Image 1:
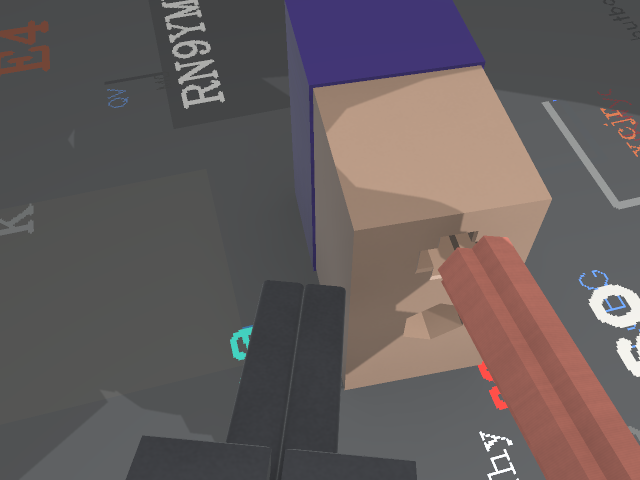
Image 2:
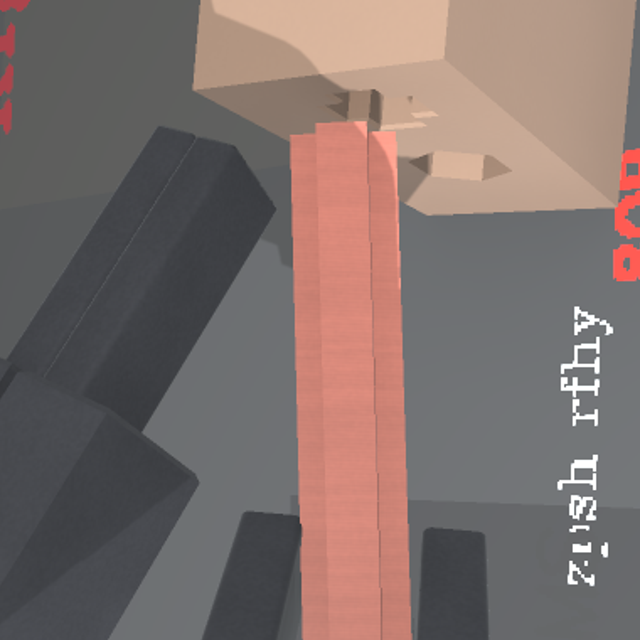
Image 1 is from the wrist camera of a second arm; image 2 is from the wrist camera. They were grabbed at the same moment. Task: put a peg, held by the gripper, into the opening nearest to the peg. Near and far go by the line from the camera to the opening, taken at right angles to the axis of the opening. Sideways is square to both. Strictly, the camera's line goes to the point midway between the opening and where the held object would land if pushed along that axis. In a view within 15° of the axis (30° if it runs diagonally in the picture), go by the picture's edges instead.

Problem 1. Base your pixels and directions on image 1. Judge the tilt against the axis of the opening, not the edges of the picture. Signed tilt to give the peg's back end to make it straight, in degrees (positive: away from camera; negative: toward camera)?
-3°

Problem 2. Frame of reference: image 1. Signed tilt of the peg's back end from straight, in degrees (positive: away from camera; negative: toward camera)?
+3°

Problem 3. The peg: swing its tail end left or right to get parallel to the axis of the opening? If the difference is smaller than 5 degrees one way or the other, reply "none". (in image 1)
Left

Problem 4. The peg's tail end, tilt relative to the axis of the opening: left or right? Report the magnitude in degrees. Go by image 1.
7 degrees right

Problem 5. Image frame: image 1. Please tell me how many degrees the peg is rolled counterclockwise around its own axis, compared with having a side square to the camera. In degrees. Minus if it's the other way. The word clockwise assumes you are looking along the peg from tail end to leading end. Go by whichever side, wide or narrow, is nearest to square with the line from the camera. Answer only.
36

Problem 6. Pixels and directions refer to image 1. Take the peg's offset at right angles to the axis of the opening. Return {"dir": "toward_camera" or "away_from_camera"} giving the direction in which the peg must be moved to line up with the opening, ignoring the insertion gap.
{"dir": "away_from_camera"}

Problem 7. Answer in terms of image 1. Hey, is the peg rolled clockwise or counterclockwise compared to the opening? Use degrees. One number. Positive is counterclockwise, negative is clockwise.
-28

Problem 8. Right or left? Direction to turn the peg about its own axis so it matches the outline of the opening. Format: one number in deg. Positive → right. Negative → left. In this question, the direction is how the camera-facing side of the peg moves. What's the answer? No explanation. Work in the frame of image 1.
-28

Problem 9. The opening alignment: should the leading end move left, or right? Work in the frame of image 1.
Left

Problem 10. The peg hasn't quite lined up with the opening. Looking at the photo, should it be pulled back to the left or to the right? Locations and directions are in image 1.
It should be pulled back to the left.
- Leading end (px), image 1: [473, 259]
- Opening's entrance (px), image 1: [453, 256]
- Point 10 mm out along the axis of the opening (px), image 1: [467, 294]
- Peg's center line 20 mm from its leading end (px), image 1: [521, 343]
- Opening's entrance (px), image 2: [377, 111]
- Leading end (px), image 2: [344, 141]
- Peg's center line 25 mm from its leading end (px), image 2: [349, 314]
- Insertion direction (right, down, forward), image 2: [0.09, -1.00, -0.01]
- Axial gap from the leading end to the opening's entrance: 7.5 mm
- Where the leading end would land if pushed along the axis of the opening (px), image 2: [349, 89]
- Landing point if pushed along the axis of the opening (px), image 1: [462, 231]
